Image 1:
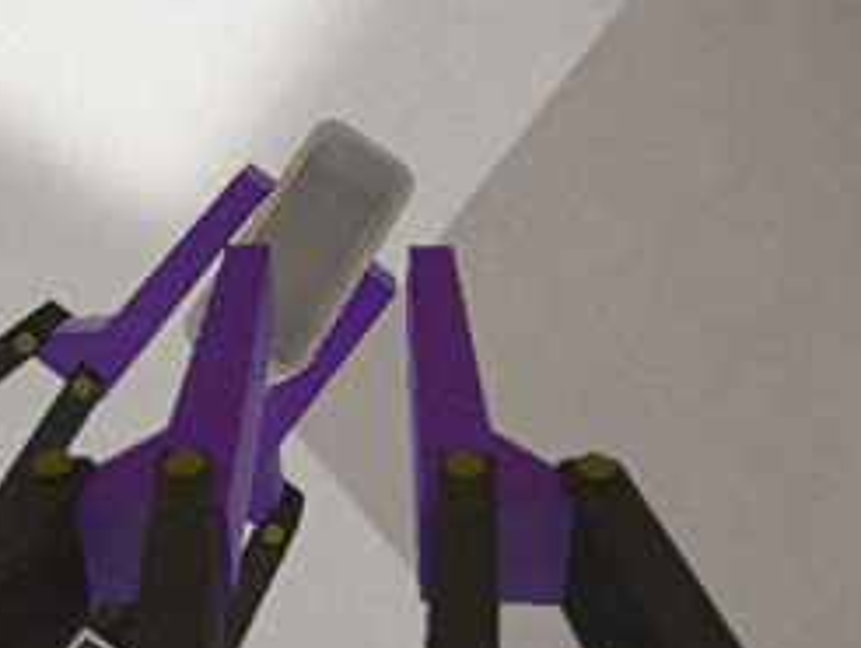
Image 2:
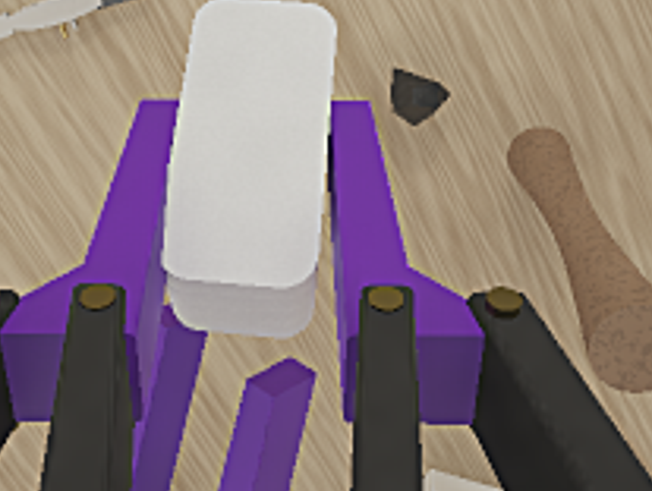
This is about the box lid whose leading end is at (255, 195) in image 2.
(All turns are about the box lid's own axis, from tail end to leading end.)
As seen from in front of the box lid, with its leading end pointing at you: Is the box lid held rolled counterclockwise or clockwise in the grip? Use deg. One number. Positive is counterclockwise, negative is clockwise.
+5

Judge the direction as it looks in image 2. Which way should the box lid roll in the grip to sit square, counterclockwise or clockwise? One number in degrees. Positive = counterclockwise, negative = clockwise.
+5

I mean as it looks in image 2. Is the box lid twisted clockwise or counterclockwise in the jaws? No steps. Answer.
clockwise

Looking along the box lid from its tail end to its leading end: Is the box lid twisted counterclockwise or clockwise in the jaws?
clockwise
